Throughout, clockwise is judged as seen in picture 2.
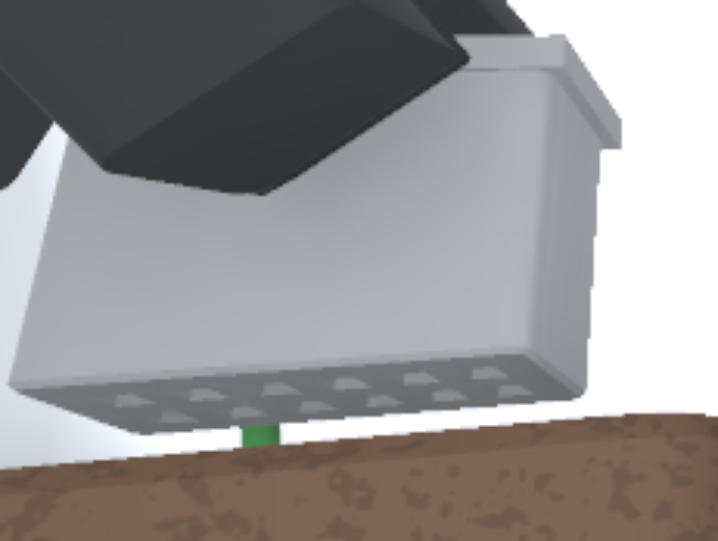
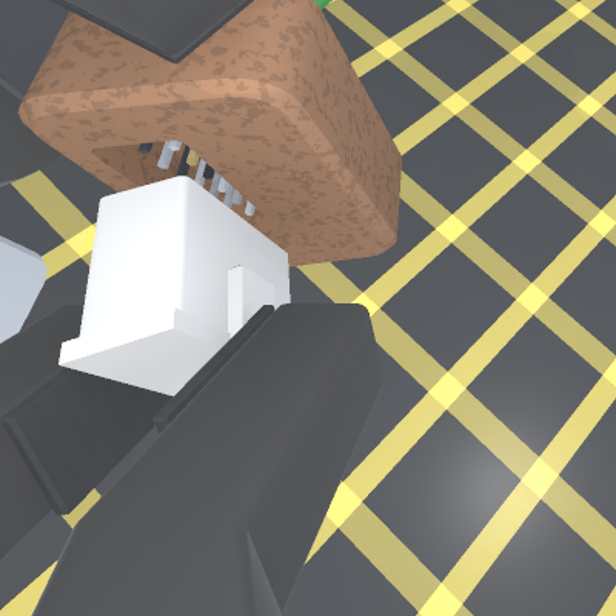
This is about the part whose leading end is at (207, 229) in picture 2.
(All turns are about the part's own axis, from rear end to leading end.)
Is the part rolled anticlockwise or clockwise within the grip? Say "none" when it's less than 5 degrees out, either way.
none
